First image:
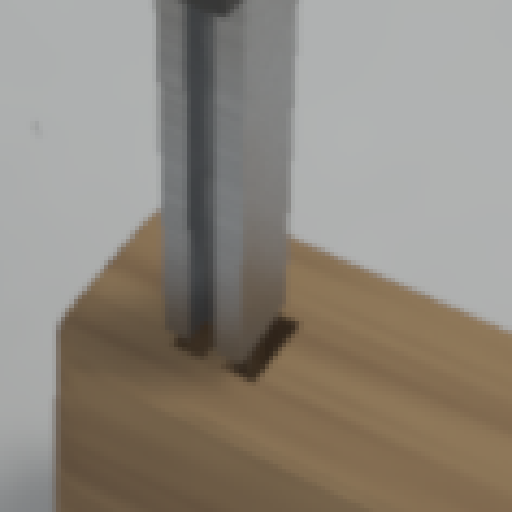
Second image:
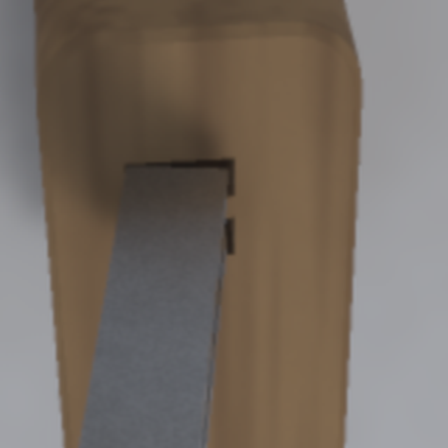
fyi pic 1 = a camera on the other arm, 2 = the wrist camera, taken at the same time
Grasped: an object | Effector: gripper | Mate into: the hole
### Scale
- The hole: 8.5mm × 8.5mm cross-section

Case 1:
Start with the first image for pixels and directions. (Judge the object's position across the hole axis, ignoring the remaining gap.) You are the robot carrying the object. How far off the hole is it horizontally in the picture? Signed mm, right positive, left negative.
-1.1 mm

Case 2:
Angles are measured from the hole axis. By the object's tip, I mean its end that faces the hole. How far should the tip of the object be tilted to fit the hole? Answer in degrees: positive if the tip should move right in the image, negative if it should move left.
-3°

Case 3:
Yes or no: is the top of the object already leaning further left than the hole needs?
yes

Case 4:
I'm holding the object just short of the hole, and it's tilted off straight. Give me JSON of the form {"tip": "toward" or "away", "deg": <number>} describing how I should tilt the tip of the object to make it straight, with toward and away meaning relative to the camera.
{"tip": "toward", "deg": 7}

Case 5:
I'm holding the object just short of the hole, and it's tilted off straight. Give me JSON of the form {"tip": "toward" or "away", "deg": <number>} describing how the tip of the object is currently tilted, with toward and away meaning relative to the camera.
{"tip": "away", "deg": 7}

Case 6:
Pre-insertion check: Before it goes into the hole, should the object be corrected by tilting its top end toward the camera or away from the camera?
Its top end should be tilted 7° away from the camera.
